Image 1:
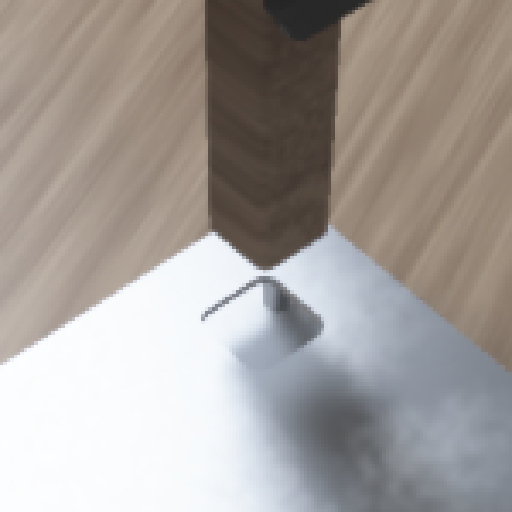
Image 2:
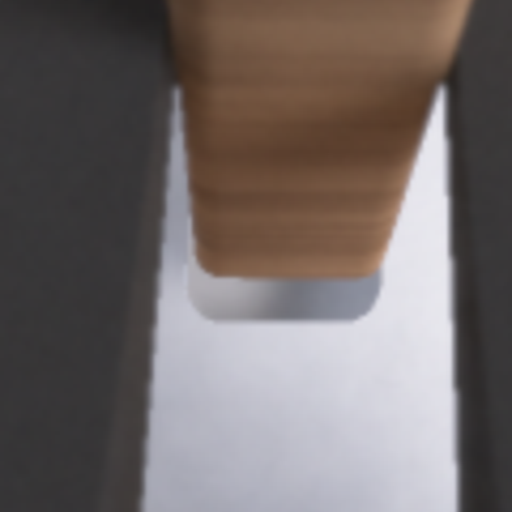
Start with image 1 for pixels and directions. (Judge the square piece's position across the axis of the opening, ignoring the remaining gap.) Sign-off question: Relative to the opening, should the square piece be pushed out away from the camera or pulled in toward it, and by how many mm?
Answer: In toward the camera, 1 mm
